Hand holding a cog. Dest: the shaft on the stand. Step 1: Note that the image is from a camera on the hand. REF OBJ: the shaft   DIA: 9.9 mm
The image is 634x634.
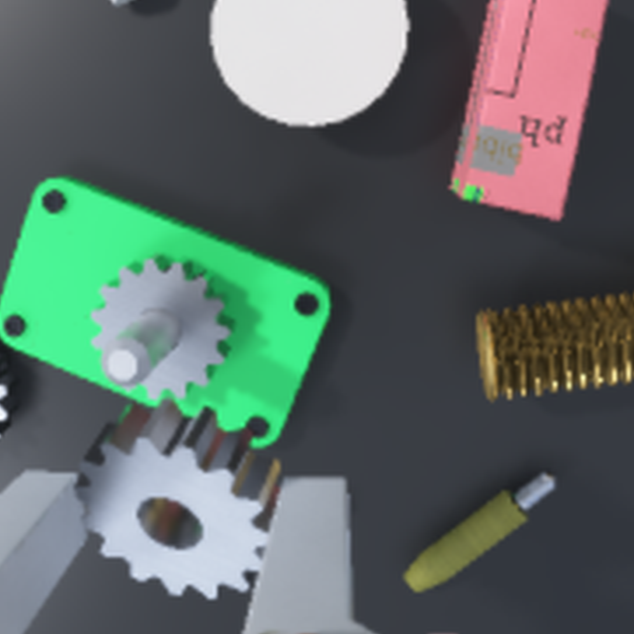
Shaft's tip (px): (122, 365)
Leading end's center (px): (191, 482)
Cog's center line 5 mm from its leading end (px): (180, 503)
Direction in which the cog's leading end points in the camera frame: [0.18, -0.51, 0.84]
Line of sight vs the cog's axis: 46.4°
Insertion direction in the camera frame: [0.00, -0.22, 0.98]
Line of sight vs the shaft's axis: 21.8°
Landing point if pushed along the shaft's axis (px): (225, 416)
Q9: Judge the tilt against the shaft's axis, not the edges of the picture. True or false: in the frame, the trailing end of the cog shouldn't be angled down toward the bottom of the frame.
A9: True
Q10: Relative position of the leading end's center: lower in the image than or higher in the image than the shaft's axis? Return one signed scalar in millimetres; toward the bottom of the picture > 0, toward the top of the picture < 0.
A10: 9.8
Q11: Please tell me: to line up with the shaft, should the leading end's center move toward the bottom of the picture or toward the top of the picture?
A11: Up
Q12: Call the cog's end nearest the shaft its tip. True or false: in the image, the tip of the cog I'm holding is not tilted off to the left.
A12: True
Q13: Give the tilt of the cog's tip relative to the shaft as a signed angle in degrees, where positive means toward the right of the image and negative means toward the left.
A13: +10.3°
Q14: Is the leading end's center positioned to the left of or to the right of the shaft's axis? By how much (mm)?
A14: 19.2 mm right
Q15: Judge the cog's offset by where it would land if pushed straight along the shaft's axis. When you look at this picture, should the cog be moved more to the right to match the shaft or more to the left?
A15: left
